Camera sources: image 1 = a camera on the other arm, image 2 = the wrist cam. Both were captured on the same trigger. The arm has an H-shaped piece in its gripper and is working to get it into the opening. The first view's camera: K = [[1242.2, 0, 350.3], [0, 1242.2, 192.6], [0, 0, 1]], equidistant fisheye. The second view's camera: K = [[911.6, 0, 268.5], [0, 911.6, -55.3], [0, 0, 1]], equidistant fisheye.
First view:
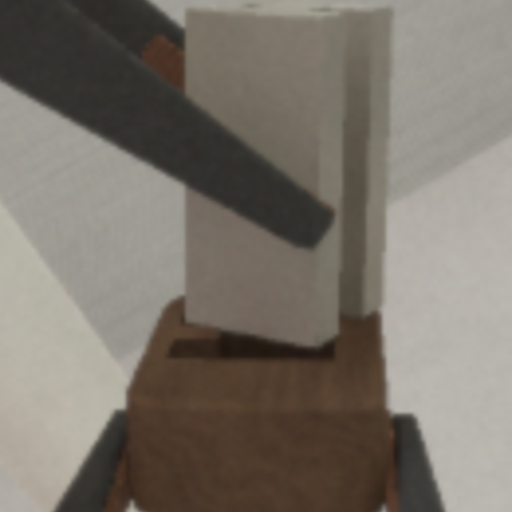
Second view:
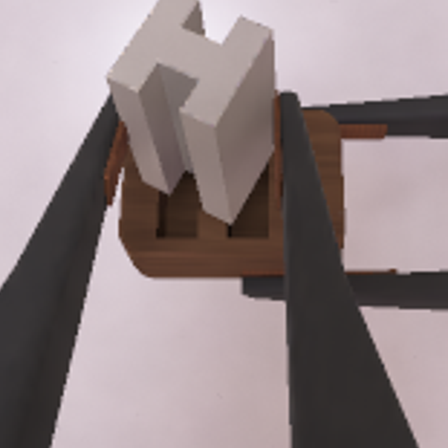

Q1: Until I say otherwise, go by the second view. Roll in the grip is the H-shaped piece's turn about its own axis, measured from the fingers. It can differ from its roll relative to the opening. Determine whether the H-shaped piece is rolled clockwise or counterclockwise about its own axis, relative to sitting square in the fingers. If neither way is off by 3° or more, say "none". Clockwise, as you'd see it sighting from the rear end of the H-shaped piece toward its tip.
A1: clockwise

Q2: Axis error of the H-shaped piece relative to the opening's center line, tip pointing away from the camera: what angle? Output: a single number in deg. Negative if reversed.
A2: -0.8

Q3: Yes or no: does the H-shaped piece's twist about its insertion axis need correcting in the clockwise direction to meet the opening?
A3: No

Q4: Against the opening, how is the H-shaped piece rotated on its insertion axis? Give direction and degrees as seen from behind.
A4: Clockwise 27.0°

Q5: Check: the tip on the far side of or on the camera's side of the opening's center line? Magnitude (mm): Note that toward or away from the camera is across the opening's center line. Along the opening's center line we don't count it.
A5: 4 mm to the far side

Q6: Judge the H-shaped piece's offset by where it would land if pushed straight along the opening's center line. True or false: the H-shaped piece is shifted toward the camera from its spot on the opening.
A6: False
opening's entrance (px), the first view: [255, 332]
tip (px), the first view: [286, 315]
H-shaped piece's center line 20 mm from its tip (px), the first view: [288, 181]
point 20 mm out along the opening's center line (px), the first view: [254, 199]
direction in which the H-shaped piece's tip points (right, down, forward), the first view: [-0.03, 0.97, 0.23]
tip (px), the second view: [211, 162]
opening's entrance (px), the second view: [213, 187]
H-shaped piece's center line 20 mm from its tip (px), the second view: [202, 119]
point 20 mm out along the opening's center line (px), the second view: [203, 147]
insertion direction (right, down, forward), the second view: [0.04, 0.61, 0.79]
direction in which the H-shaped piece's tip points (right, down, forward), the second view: [0.03, 0.62, 0.78]
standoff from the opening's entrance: 3 mm
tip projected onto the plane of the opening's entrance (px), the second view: [212, 167]
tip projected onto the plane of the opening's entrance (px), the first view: [286, 332]
